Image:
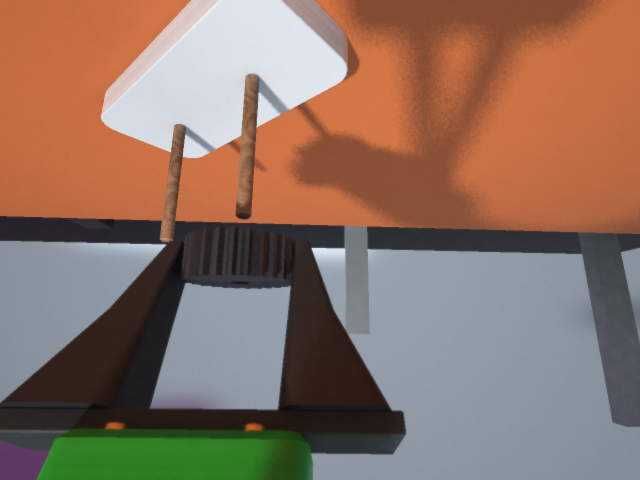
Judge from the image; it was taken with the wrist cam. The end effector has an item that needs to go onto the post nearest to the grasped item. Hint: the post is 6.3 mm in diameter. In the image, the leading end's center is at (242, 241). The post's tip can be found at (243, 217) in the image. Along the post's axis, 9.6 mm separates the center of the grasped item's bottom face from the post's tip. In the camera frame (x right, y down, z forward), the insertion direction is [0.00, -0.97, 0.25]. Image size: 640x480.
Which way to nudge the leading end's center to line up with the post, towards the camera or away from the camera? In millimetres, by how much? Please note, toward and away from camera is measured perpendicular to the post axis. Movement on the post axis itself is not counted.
1.6 mm towards
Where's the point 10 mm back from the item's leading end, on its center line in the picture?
(241, 266)
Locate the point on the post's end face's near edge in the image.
(243, 216)
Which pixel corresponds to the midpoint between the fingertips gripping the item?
(242, 249)
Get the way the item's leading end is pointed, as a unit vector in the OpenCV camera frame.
[0.00, -0.97, 0.25]
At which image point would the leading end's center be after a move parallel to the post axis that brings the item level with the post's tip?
(244, 219)
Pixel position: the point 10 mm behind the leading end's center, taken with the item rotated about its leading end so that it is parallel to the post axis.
(241, 266)
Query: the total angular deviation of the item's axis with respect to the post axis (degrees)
0.0
